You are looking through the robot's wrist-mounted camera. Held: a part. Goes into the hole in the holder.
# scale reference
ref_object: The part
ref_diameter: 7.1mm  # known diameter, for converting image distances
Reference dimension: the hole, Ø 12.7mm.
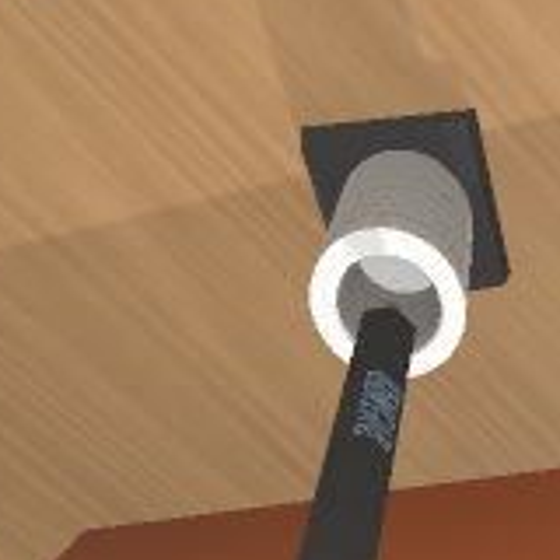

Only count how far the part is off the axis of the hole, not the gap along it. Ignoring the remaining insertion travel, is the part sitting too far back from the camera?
No.

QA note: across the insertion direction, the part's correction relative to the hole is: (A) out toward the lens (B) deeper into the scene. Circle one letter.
B

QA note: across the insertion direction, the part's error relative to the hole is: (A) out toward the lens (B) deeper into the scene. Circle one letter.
A
